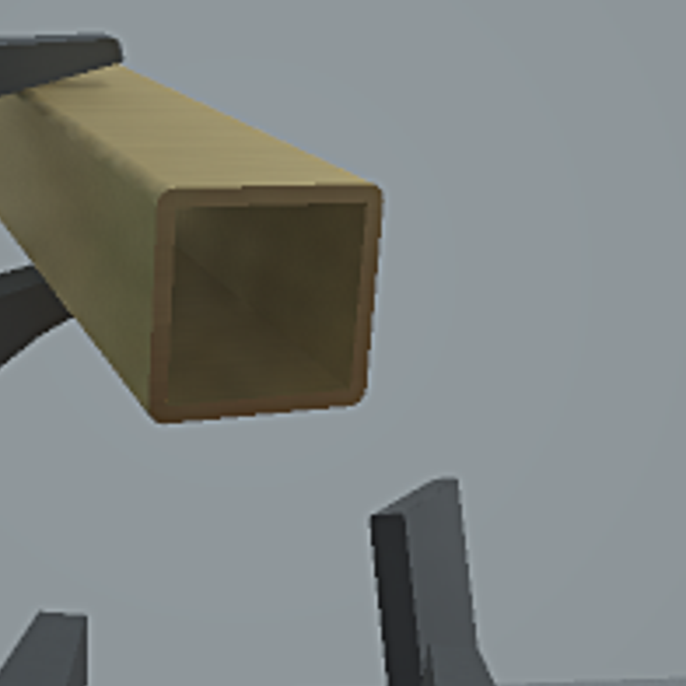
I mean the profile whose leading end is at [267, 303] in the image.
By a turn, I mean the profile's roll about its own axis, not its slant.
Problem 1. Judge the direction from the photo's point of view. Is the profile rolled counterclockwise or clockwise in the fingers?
Clockwise
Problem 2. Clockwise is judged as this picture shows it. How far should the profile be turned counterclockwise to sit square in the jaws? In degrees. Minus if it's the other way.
+15
